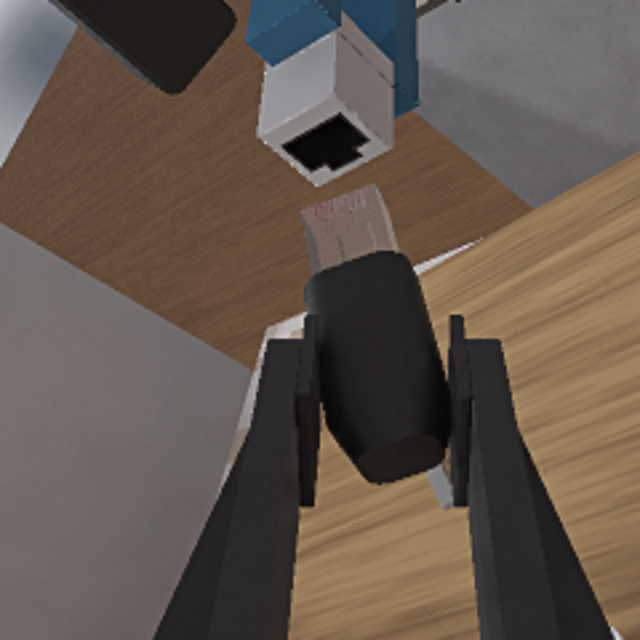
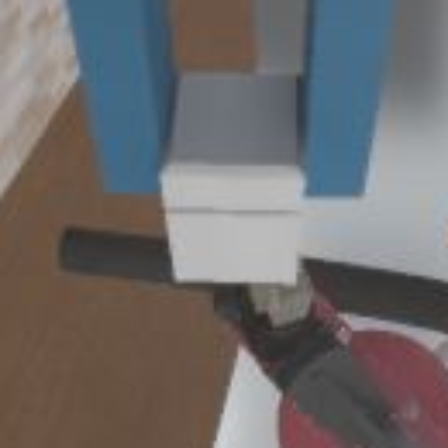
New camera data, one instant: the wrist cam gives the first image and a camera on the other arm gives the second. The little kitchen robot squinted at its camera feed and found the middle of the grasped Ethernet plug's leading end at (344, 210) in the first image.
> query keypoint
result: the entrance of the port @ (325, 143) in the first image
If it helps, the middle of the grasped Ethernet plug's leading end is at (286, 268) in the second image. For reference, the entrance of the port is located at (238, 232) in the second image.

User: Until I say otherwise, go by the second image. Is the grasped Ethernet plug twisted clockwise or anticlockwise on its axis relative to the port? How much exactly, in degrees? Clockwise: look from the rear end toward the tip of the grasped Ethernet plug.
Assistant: 20 degrees clockwise
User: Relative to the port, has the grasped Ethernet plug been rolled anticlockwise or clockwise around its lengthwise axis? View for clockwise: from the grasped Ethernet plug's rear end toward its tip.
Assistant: clockwise
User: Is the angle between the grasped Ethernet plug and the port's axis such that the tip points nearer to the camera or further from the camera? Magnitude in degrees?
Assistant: 11 degrees nearer
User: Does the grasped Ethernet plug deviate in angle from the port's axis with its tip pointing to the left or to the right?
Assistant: right
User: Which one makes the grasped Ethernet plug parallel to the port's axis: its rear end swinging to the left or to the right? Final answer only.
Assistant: right
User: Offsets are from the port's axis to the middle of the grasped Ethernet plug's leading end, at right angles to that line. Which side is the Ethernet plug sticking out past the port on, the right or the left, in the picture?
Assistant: right
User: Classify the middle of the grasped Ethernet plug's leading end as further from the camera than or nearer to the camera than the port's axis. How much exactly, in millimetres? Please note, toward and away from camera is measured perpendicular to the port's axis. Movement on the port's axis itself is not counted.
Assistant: 12 mm further
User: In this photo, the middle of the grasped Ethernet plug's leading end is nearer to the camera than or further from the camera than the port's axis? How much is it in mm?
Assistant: 12 mm further
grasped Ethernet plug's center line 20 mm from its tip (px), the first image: (368, 314)
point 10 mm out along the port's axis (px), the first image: (322, 185)
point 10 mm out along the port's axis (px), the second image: (239, 270)
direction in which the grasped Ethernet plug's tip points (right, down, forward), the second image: [0.04, -0.52, -0.86]
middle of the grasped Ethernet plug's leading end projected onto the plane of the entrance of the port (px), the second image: (292, 172)
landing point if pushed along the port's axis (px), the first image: (349, 86)
